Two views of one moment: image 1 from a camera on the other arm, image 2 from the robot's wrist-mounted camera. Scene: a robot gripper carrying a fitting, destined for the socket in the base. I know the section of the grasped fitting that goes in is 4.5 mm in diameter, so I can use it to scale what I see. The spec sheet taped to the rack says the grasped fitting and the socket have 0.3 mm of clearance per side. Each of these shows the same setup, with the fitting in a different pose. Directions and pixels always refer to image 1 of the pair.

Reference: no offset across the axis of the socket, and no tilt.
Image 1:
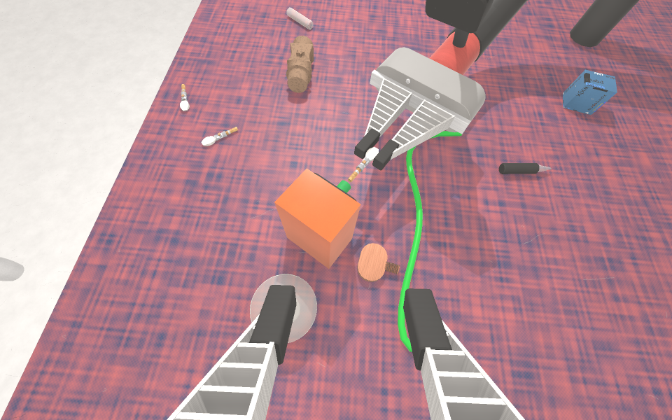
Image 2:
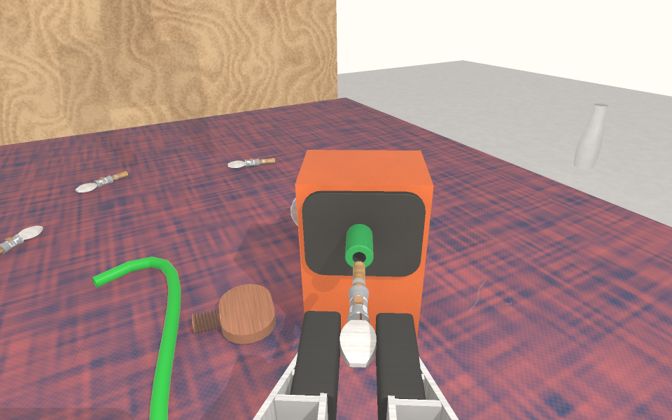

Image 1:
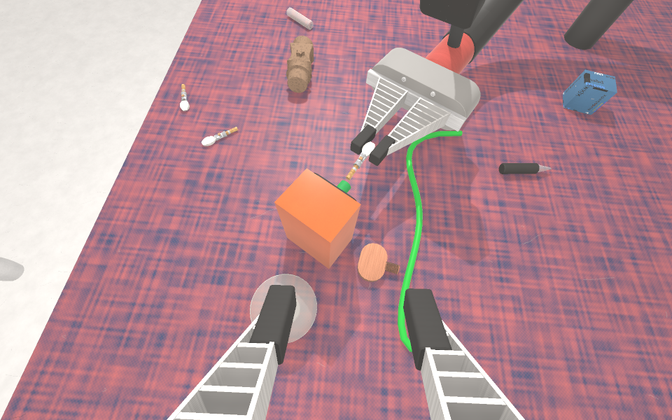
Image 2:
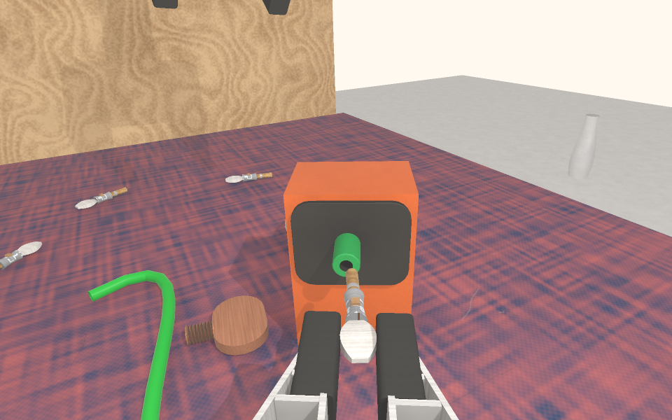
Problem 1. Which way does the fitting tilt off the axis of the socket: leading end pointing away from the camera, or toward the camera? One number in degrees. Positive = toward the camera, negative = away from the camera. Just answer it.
-3
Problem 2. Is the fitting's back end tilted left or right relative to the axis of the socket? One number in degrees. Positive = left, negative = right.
+5
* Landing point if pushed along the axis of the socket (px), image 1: (344, 182)

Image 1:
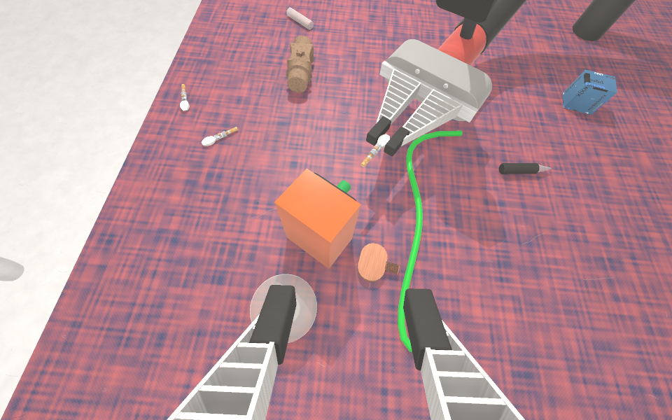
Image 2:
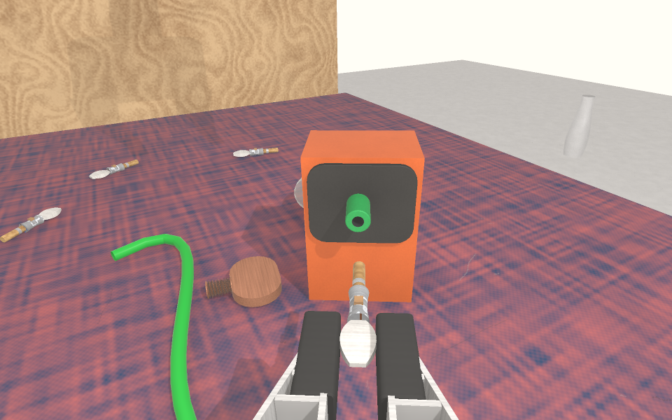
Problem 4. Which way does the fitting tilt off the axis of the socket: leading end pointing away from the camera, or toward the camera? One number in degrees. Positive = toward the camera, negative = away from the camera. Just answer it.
0
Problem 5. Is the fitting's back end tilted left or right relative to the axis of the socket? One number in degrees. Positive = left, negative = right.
0
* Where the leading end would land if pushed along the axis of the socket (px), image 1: (345, 185)

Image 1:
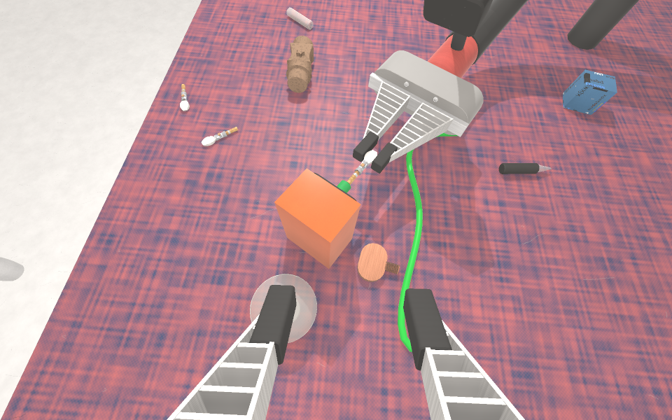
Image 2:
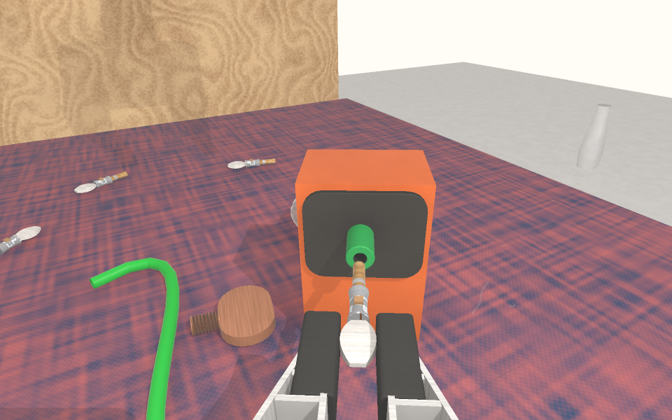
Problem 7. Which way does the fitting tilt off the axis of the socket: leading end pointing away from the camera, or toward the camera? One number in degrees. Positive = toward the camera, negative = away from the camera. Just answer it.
0
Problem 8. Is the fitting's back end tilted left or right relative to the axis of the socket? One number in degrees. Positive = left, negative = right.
0
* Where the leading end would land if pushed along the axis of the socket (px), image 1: (346, 185)
